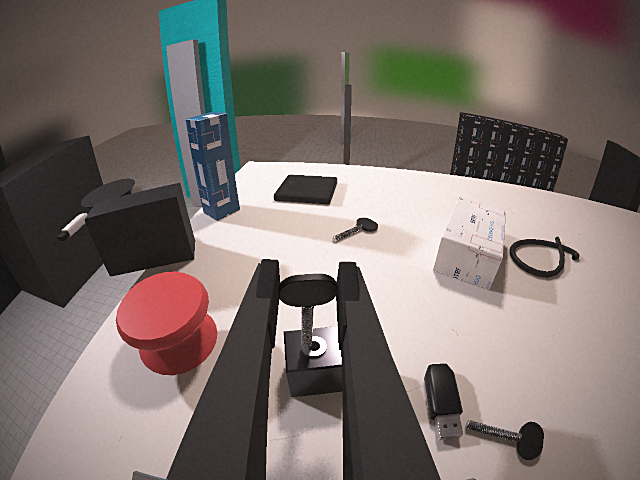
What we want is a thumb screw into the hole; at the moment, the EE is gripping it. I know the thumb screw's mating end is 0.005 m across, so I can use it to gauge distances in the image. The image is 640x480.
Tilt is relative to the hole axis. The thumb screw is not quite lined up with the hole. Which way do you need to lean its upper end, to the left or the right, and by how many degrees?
To the left, 2.9°
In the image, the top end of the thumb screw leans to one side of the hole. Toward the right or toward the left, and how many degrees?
Toward the right, 2.9°
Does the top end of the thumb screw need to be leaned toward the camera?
No
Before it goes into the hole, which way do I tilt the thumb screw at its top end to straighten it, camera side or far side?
Far side
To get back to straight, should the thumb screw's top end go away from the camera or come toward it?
Away
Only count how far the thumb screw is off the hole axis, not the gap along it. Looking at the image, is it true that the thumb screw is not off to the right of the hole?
Yes
